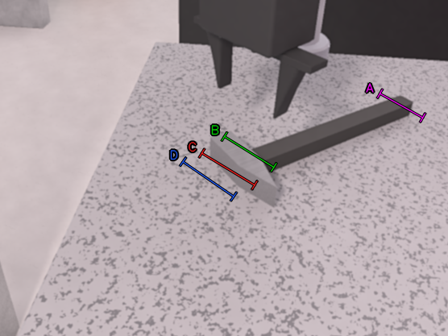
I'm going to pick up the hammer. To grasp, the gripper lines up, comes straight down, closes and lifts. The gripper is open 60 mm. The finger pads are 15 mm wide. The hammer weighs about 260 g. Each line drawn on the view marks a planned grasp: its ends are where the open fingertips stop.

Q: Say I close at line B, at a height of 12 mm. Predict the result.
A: It's held firmly, and lifts cleanly.
